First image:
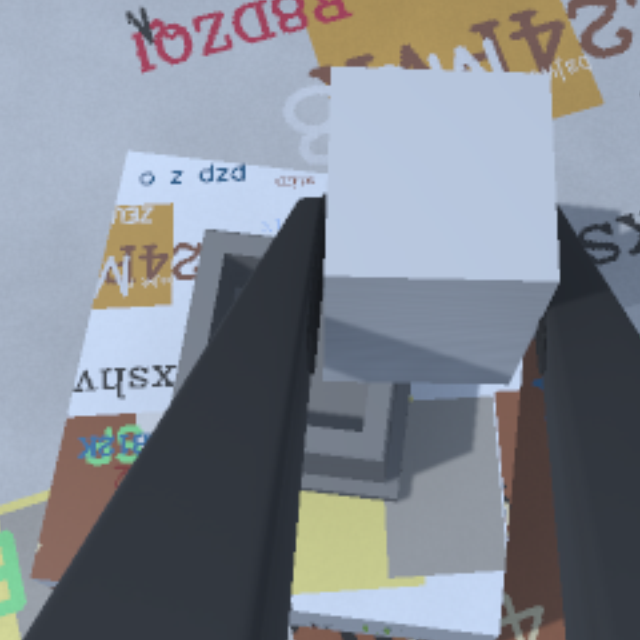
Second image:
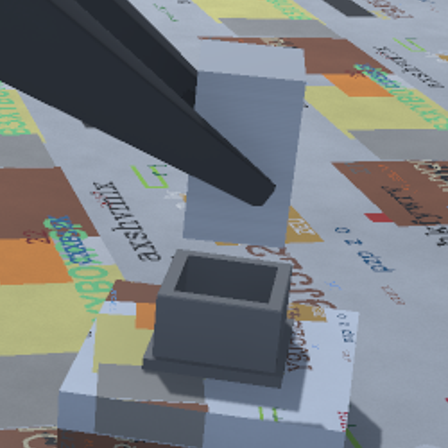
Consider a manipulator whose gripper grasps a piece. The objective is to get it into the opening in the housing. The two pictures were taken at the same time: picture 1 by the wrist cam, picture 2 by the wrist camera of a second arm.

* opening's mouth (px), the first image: [291, 340]
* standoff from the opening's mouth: 21 mm

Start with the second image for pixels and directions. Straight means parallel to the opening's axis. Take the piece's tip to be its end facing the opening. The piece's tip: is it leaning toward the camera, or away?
away
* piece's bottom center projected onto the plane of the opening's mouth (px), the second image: [225, 307]

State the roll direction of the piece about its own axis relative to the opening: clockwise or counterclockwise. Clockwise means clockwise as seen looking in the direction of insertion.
counterclockwise
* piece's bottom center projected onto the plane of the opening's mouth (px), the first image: [413, 341]
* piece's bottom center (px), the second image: [234, 222]

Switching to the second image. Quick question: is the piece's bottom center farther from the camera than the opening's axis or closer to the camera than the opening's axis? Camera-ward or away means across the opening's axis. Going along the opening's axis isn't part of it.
closer

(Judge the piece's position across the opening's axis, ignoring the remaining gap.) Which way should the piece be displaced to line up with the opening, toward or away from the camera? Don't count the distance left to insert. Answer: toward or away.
away
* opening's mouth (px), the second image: [227, 278]
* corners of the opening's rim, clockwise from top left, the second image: [188, 254], [278, 267], [268, 303], [173, 290]
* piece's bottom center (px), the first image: [416, 294]
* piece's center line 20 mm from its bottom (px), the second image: [243, 140]
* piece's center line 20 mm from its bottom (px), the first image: [428, 237]
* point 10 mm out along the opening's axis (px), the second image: [230, 241]
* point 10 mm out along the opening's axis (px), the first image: [286, 319]
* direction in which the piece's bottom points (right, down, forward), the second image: [-0.09, 0.87, 0.49]

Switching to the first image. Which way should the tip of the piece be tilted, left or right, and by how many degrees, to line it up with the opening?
Right, 3 degrees

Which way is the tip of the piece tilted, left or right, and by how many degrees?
Left, 3 degrees

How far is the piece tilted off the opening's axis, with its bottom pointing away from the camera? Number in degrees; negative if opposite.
0
